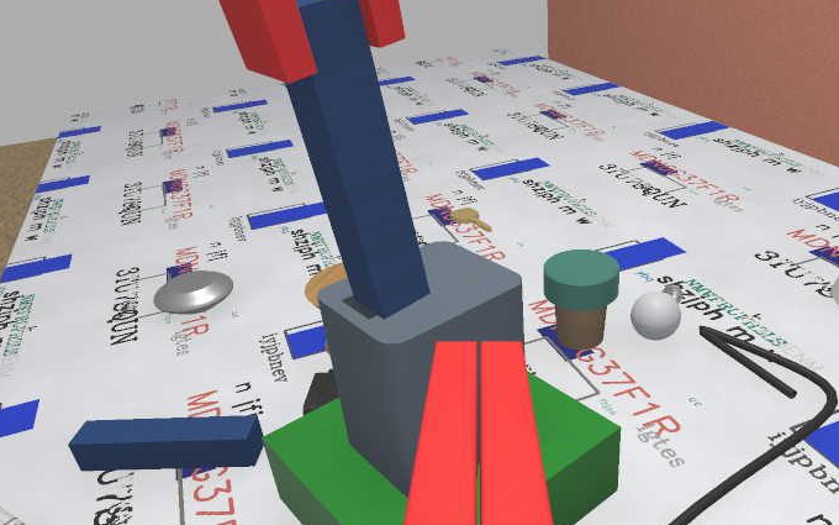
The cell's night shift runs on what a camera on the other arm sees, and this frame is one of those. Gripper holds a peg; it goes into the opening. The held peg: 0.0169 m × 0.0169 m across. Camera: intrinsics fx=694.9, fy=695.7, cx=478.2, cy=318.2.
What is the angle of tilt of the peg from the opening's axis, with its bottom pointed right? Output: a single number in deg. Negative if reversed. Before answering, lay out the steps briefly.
Bottom at [392, 296]
50 mm back along its center line: [347, 138]
If it were straight, that would be at [367, 133]
The difference has a component of 20.4 px left
At about 3.83 px/mm, that's 20.4 / 3.83 = 5.3 mm
Its tail end leans asin(5.3 / 50) = 6° that way, so its bottom points right
So: 6
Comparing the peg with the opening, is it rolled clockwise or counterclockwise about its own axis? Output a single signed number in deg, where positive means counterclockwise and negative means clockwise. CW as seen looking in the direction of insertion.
-1
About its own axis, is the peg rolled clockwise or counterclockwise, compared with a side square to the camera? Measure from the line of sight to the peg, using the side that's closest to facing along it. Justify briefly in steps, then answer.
Across its bottom, its midline runs from [369, 309] to [414, 284]
Square to the camera, that would run from [365, 304] to [419, 289]
So it's rolled about 25° counterclockwise
So: Counterclockwise
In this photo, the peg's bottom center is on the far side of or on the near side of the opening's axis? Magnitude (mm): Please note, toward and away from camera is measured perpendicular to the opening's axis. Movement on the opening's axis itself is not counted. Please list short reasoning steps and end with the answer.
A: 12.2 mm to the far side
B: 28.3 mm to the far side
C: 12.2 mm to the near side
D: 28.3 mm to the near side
Bottom at [392, 296], opening at [377, 298]
Gap along the axis ≈ 15.4 mm
Pushed straight in, it lands at [398, 339]
Its miss has a component of 43.9 px to the near side
Scale that way ≈ 1.55 px/mm
Offset = 43.9 / 1.55 = 28.3 mm
So: D
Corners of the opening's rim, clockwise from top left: [340, 298], [384, 280], [413, 297], [369, 317]
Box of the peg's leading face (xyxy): [354, 275, 430, 319]
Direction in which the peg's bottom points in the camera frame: [0.17, 0.81, 0.56]
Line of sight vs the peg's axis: 59 degrees
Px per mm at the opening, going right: 2.9
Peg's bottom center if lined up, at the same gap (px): [370, 258]
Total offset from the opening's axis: 28.6 mm
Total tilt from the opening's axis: 6 degrees
